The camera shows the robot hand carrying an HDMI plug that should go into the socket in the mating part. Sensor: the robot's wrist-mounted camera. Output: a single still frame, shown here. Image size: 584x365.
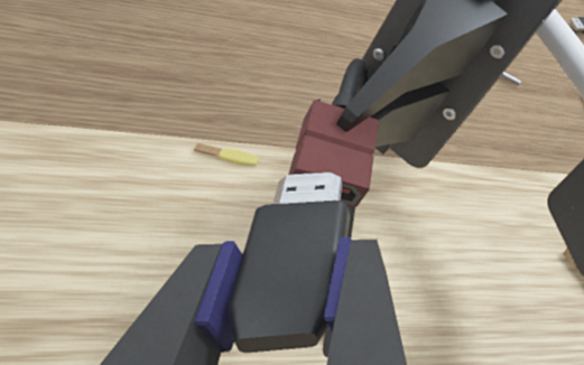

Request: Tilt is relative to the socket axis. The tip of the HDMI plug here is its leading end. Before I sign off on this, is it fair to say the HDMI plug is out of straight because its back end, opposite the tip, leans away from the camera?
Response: No
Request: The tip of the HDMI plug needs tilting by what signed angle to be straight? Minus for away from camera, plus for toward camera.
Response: +3.8°
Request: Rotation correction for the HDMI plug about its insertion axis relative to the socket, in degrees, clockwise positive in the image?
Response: +28.3
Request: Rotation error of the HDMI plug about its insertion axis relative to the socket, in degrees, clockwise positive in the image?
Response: -28.3
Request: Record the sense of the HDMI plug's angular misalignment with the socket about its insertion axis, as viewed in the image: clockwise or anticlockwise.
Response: anticlockwise
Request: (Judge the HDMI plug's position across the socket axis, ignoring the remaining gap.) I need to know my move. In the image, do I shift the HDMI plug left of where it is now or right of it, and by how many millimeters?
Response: Right of it, 4 mm
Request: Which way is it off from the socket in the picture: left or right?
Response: Left
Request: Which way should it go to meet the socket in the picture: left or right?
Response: Right
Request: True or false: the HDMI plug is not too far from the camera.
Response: True
